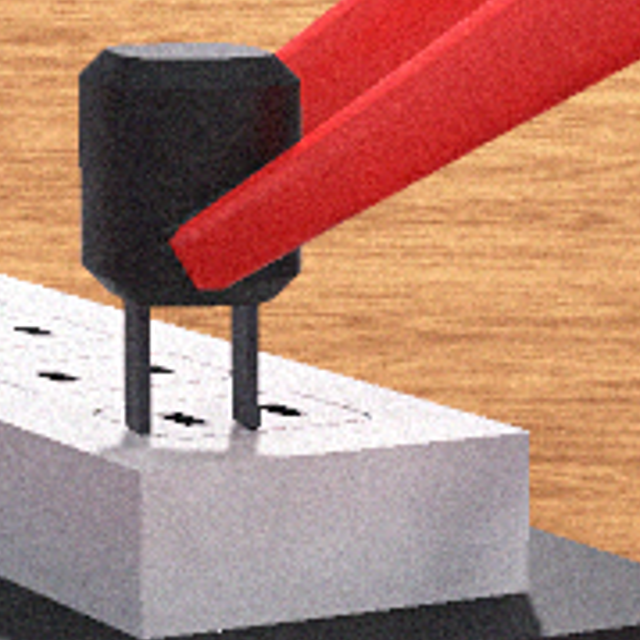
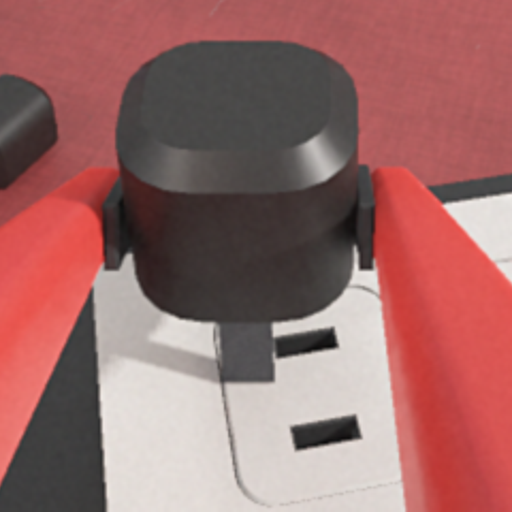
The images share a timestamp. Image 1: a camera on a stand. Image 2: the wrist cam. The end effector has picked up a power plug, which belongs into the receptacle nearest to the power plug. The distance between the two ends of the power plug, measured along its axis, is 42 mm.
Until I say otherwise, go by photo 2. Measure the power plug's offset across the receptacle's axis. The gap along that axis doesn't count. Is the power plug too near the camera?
No

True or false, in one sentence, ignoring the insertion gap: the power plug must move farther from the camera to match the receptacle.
False, it must not move farther from the camera.

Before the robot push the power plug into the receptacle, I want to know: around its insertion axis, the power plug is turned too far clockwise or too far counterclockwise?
Too far clockwise

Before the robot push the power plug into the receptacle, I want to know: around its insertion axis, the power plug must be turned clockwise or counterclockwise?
Counterclockwise

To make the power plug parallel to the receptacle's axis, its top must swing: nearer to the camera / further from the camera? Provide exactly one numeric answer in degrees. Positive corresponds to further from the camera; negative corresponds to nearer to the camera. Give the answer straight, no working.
0.0
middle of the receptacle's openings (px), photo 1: (232,414)
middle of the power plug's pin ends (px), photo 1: (192,428)
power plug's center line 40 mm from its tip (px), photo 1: (188,72)
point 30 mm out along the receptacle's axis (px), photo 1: (230,154)
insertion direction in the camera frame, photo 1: [0.00, 0.96, 0.29]
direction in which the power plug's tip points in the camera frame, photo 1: [0.00, 0.96, 0.29]
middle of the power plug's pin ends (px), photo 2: (251,335)
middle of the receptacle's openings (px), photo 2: (315,386)
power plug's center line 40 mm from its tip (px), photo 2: (238,108)
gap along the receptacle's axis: 0.0001 m
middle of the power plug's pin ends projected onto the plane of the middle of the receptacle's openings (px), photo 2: (251,336)
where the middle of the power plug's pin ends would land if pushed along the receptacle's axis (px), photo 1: (192,429)

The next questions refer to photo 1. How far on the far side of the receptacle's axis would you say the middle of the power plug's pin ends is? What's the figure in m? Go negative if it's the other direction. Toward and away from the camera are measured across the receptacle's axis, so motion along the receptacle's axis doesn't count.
-0.0098

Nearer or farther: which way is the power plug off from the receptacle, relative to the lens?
Nearer
